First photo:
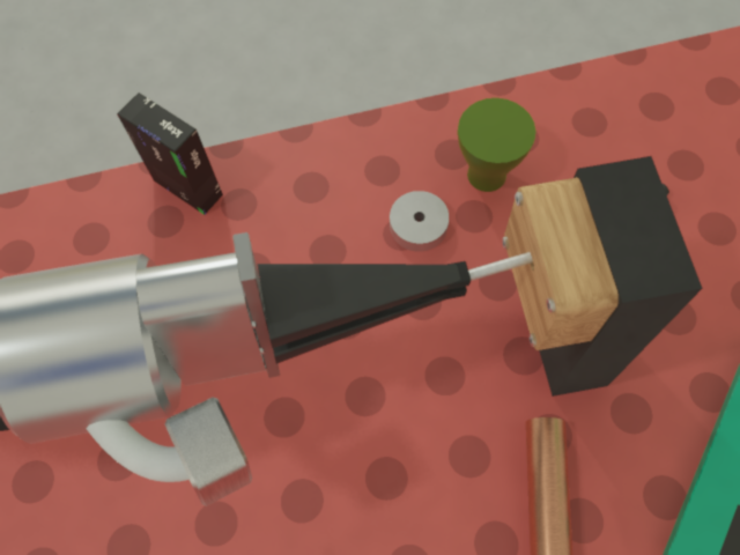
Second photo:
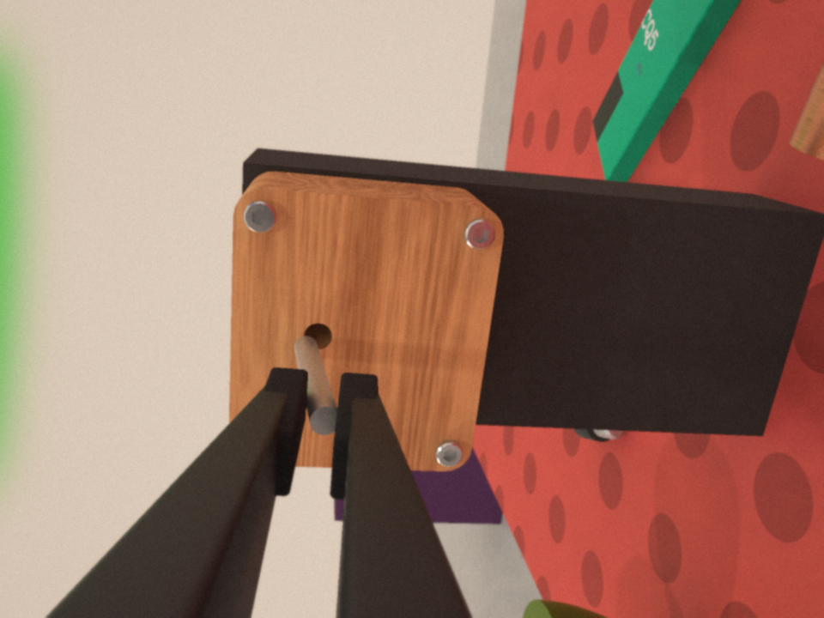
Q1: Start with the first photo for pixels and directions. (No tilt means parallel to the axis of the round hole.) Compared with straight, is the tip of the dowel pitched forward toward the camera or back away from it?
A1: The tip is pitched forward toward the camera.
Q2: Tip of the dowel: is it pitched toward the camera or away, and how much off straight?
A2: Toward, 4°
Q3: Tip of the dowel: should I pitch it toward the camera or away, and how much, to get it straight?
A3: Away, 4°
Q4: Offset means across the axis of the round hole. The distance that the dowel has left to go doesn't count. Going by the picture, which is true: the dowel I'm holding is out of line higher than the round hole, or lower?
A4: higher
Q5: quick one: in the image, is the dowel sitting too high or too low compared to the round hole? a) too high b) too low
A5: a
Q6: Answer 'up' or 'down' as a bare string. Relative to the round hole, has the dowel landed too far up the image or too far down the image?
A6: up
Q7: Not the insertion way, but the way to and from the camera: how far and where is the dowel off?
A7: 1.4 mm too close to the camera
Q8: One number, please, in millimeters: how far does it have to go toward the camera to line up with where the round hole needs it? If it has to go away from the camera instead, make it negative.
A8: -1.4 mm
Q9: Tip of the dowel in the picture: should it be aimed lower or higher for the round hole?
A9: lower
